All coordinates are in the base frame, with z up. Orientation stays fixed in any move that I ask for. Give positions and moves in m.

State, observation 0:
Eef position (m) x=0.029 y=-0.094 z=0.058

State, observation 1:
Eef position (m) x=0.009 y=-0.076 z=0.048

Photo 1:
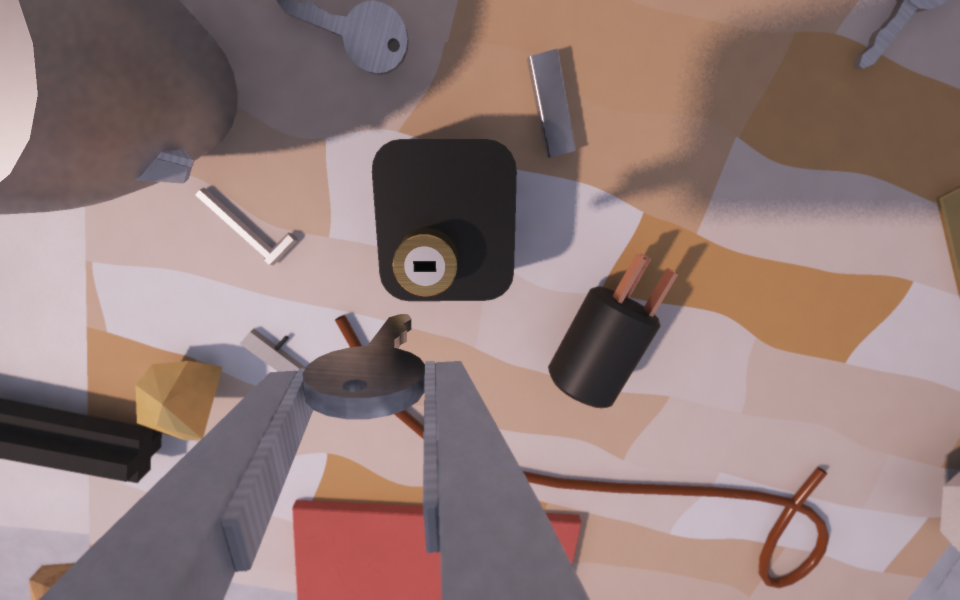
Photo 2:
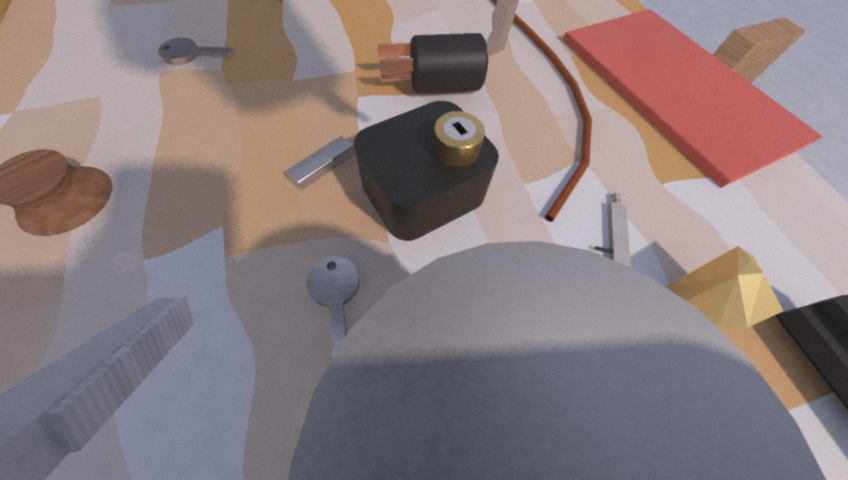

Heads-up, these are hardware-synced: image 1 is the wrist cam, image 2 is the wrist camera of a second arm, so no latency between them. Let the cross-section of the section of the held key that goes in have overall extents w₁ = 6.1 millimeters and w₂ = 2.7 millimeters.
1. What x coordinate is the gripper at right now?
0.009
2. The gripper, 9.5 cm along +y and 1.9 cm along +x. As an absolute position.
x=0.028 y=0.019 z=0.048
